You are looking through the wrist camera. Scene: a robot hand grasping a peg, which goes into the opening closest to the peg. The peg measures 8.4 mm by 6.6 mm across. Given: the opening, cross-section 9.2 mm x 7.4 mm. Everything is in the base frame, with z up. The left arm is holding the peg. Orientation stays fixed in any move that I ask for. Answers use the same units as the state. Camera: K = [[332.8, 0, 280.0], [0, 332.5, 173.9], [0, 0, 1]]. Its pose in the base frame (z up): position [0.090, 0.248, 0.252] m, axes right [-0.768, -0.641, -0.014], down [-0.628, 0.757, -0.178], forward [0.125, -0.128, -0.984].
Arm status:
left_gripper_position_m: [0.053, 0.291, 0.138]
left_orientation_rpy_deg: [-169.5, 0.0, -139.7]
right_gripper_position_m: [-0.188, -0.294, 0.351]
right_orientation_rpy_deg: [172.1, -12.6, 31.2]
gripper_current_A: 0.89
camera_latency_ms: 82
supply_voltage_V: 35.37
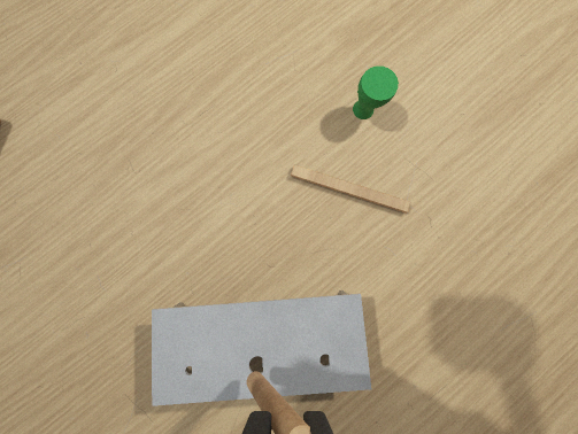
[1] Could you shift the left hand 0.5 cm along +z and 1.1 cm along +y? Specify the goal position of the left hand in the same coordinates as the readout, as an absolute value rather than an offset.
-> [0.053, 0.302, 0.143]
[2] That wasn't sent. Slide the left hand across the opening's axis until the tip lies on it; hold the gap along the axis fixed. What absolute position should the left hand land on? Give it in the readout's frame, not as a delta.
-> [0.053, 0.292, 0.138]
